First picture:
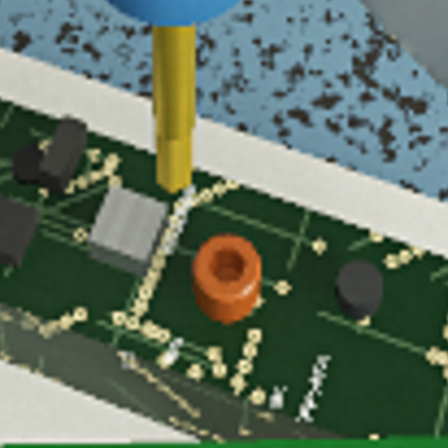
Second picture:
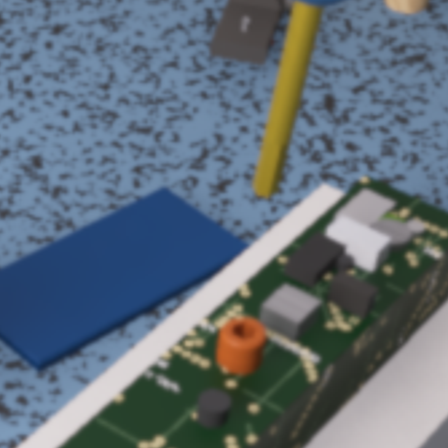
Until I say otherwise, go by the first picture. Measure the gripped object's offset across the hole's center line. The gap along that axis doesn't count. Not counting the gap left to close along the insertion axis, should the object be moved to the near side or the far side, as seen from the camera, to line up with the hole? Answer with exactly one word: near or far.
far

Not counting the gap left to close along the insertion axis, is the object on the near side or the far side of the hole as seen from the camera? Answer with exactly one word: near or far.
near

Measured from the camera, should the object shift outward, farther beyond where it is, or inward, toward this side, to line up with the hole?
Outward

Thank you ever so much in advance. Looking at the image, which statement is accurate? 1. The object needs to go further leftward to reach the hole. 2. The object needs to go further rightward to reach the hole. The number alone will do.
2

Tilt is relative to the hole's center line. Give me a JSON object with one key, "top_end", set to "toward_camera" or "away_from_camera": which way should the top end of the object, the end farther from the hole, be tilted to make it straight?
{"top_end": "toward_camera"}

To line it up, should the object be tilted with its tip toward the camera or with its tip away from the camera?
Tilt it 3° with its tip away from the camera.
